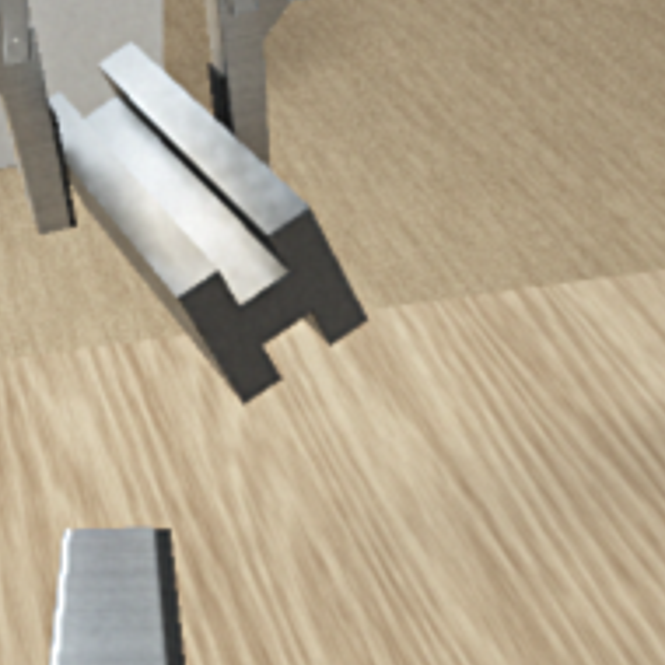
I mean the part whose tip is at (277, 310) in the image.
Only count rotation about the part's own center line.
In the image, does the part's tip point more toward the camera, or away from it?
Toward
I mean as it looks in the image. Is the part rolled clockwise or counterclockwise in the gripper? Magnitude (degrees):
Counterclockwise, 21°
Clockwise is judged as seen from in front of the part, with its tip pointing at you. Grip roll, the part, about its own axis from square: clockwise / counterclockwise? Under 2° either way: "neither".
Counterclockwise
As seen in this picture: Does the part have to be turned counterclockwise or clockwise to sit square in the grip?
Clockwise
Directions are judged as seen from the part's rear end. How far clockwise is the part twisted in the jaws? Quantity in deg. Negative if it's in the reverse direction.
21
